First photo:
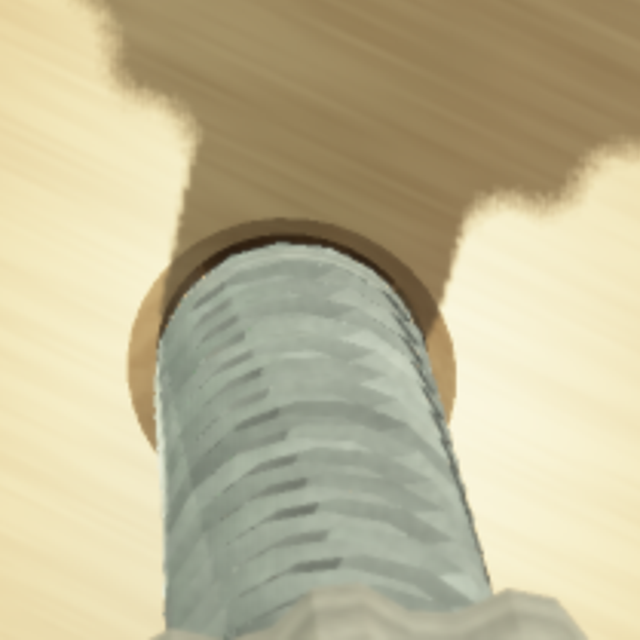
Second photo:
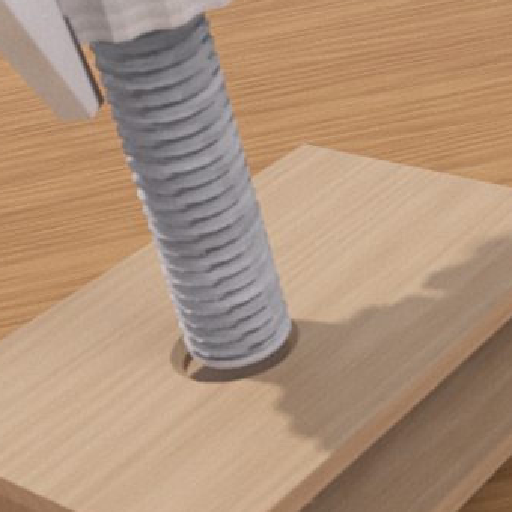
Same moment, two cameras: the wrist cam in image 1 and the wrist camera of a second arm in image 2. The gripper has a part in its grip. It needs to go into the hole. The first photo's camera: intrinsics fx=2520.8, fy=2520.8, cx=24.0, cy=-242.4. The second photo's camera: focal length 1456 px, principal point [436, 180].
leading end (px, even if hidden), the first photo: [290, 366]
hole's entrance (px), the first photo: [290, 373]
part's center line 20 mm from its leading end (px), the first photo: [311, 497]
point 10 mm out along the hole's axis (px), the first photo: [286, 434]
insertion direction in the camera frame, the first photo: [0.13, -0.19, 0.97]
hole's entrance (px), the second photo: [234, 344]
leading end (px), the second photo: [239, 336]
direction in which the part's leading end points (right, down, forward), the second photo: [0.16, 0.83, 0.53]
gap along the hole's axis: 2 mm
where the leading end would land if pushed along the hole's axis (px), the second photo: [242, 345]
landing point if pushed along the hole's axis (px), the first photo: [290, 355]

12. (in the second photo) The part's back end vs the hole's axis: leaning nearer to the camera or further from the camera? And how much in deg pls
5.0 degrees nearer

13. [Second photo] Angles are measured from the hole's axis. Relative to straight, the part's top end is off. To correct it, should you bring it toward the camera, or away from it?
away

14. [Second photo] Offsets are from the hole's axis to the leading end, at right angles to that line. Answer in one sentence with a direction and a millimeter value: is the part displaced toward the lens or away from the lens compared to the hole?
It is displaced 1 mm toward the lens.

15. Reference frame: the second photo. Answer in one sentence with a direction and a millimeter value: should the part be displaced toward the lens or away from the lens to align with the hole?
It should be displaced 1 mm away from the lens.

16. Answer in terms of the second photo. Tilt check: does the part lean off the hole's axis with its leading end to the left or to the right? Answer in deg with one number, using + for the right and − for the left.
2.6

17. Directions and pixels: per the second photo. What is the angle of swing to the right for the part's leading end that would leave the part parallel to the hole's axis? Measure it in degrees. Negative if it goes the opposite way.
-2.6

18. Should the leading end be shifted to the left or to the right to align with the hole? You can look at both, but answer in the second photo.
left

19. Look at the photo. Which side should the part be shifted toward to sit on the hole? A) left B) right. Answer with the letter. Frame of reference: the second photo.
A
